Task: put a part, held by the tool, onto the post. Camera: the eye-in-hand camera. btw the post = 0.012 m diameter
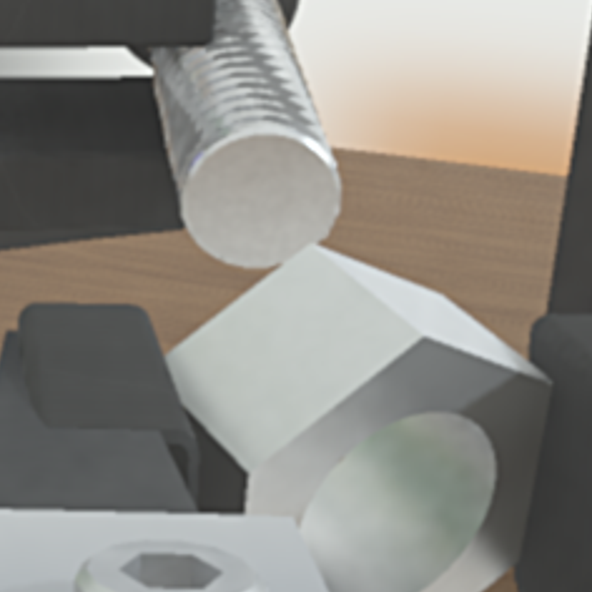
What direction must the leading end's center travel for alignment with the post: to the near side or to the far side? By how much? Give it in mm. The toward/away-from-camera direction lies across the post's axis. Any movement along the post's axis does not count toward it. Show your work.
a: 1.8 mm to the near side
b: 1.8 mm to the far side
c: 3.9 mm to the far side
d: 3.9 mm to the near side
Leading end at [287, 410], post at [261, 201]
Gap along the axis ≈ 30.6 mm
Pushed straight on, it lands at [225, 161]
Its miss has a component of 47.4 px to the near side
Scale that way ≈ 12.2 px/mm
Offset = 47.4 / 12.2 = 3.9 mm
So: c
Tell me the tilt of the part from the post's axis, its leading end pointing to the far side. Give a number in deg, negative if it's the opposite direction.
-8
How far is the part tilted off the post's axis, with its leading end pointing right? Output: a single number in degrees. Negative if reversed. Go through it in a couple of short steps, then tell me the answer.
Leading end at [287, 410]
10 mm back along its center line: [394, 513]
If it were straight, that would be at [316, 523]
The difference has a component of 78.9 px right
At about 19.47 px/mm, that's 78.9 / 19.47 = 4.1 mm
Its rear end leans asin(4.1 / 10) = 24° that way, so its leading end points left
So: -24
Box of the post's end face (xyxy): [182, 130, 341, 269]
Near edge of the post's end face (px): [243, 132]
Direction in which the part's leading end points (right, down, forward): [-0.41, -0.40, 0.82]
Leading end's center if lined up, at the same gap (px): [333, 457]
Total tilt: 25°
